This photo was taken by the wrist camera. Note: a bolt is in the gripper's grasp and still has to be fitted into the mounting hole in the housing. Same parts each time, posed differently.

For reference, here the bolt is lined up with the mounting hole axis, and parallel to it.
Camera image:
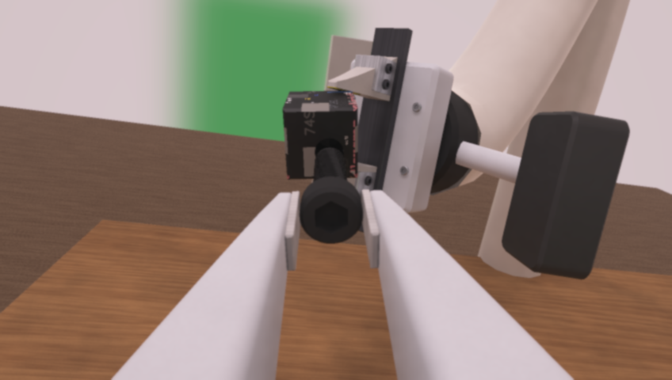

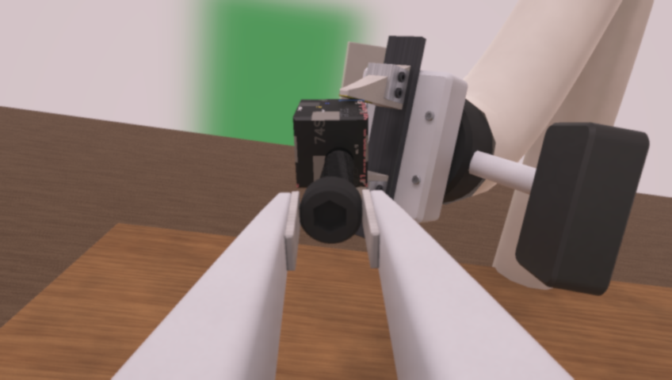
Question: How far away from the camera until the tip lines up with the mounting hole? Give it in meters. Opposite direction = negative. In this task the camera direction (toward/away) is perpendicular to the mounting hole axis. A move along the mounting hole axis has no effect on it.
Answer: 0.002
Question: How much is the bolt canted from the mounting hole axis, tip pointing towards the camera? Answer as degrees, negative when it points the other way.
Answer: -1

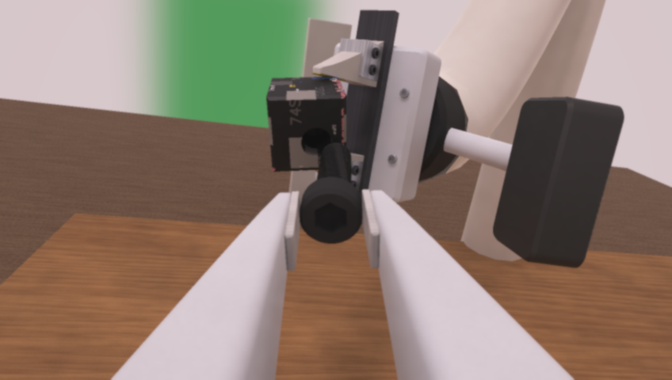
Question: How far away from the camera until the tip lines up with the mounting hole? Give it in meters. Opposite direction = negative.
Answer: -0.005
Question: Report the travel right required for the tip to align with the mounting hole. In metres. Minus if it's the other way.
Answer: -0.007
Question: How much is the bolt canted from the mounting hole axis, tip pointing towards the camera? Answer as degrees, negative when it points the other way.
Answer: 0

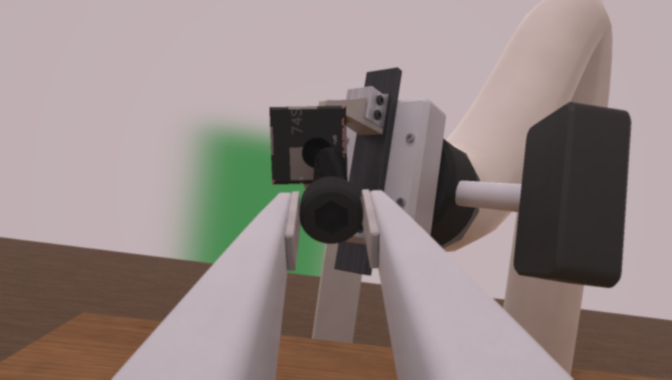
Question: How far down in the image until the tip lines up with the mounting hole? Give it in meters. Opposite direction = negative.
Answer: -0.003
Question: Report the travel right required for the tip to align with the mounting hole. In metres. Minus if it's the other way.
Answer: -0.005
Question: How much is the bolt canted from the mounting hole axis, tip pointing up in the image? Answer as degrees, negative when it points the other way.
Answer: 18
